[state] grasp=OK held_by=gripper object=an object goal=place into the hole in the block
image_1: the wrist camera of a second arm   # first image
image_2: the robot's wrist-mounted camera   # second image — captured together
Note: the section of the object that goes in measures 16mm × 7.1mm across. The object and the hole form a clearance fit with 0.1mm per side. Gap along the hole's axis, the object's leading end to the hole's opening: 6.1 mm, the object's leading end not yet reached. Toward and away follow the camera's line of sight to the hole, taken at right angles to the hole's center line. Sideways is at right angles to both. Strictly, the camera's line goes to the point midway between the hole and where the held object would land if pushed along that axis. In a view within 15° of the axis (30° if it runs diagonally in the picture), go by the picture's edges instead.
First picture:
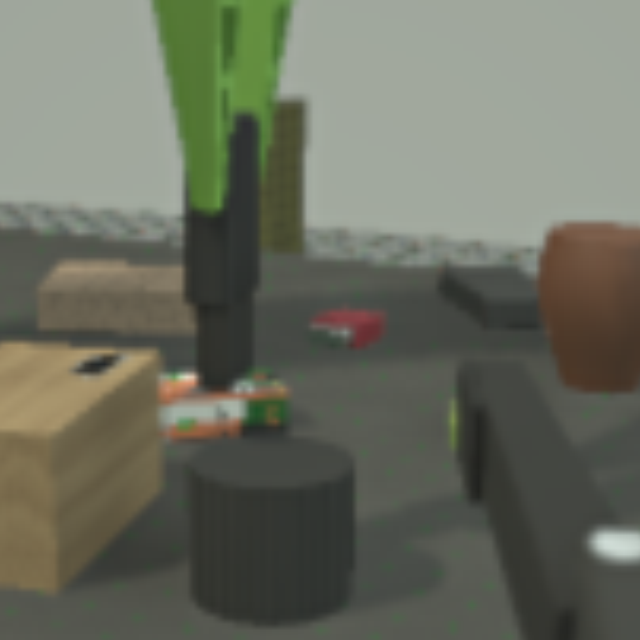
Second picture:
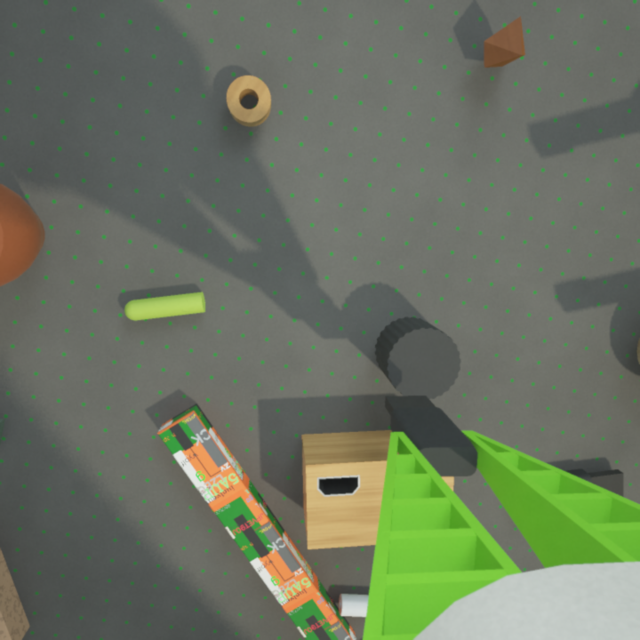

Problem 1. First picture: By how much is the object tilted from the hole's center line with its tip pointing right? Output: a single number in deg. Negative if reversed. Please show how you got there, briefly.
Tip at (222, 381)
30 mm back along its center line: (222, 224)
If it were straight, that would be at (222, 224)
The difference has a component of 0.0 px right
At about 5.41 px/mm, that's 0.0 / 5.41 = 0.0 mm
Its tail end leans asin(0.0 / 30) = 0° that way
Answer: 0

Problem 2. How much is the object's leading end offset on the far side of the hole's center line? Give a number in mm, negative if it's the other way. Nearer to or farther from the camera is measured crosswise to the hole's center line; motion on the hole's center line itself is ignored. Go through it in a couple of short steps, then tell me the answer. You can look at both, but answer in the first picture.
The first picture: tip at (222, 381), hole at (96, 365)
The second picture: tip at (405, 404), hole at (338, 486)
Let g be the gap along the axis, d the offset away from the first picture's camera, and s the offset to the right in the first picture
s ≈ 25.3 mm
In the first picture it looks -3.7 mm out along the axis: 0.97 g + 0.26 d - 0.01 s = -3.7
In the second picture it looks 32.6 mm across the axis (right is positive): -0.99 d - 0.13 s = 32.6
Solving: g = 6.2 mm, d = -36.3 mm
Answer: -36.3

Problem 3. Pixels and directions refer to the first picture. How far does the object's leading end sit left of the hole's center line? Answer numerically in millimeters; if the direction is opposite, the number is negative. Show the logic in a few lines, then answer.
Tip at (222, 381), hole at (96, 365)
Gap along the axis ≈ 6.1 mm
Pushed straight in, it lands at (223, 412)
Its miss has a component of 124.9 px right
Scale that way ≈ 4.93 px/mm
Offset = 124.9 / 4.93 = 25.3 mm
Answer: -25.3
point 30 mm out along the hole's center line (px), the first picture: (93, 227)
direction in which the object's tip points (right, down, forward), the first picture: [-0.01, 0.97, 0.25]
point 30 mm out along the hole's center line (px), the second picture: (348, 527)
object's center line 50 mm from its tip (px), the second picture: (446, 461)
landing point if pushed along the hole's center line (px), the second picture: (401, 399)

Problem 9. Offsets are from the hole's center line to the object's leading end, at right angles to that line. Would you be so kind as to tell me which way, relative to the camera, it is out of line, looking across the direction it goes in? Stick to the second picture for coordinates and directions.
Toward the camera

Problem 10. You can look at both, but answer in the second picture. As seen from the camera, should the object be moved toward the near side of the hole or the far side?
far
